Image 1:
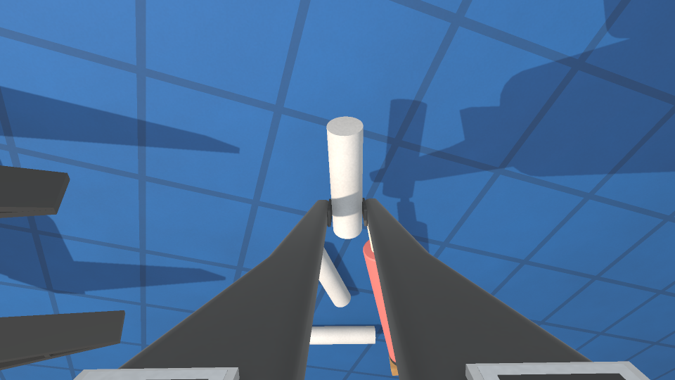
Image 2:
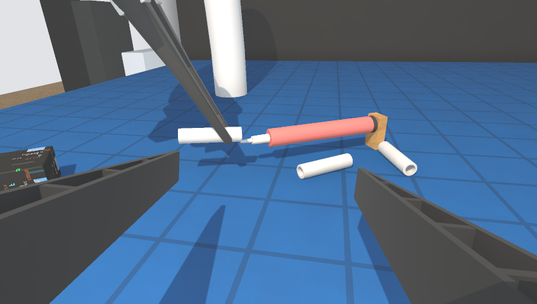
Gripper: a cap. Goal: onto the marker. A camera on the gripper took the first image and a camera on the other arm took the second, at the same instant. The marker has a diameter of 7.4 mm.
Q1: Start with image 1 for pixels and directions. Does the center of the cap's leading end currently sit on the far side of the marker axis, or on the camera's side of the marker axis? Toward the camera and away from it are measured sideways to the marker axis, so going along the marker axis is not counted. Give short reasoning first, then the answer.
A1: Image 1: leading end at [347, 228], marker at [371, 208]
Image 2: leading end at [241, 134], marker at [240, 141]
Let g be the gap along the axis, d the offset away from image 1's camera, and s the offset to the right in image 1
s ≈ -11.1 mm
In image 1 it looks -5.8 mm out along the axis: 0.74 g + 0.67 d + 0.03 s = -5.8
In image 2 it looks -5.7 mm across the axis (down is positive): 0.96 d - 0.28 s = -5.7
Solving: g = 0.9 mm, d = -9.2 mm
Answer: camera's side
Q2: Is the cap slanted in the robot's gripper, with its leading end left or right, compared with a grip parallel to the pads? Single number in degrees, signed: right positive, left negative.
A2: 0
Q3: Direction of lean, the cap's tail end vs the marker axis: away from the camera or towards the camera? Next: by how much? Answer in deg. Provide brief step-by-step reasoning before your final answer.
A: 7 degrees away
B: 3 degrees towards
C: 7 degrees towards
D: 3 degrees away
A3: Leading end at [347, 228]
30 mm back along its center line: [345, 168]
If it were straight, that would be at [330, 168]
The difference has a component of 2.7 px towards the camera
At about 1.69 px/mm, that's 2.7 / 1.69 = 1.6 mm
Its tail end leans asin(1.6 / 30) = 3° that way, so its leading end points away from the camera
Answer: B
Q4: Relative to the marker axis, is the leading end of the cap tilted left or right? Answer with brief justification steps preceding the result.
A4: Leading end at [347, 228]
30 mm back along its center line: [345, 168]
If it were straight, that would be at [330, 168]
The difference has a component of 14.8 px right
At about 2.93 px/mm, that's 14.8 / 2.93 = 5.1 mm
Its tail end leans asin(5.1 / 30) = 10° that way, so its leading end points left
Answer: left
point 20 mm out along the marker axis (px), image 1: [363, 170]
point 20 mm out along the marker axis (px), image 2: [215, 145]
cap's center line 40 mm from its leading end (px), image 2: [188, 135]
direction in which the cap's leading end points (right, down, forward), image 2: [0.99, -0.04, 0.15]
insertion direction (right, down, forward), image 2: [0.95, -0.14, 0.29]
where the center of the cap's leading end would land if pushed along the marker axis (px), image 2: [242, 133]
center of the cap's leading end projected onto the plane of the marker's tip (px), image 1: [348, 230]
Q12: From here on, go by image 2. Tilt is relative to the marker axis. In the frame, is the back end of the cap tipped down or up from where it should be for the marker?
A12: up
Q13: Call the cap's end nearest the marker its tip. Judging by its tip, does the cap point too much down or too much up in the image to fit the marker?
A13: down
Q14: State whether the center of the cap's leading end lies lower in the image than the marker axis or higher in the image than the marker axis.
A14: higher
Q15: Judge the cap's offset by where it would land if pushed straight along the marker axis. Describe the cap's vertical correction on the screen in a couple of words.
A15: Move it down
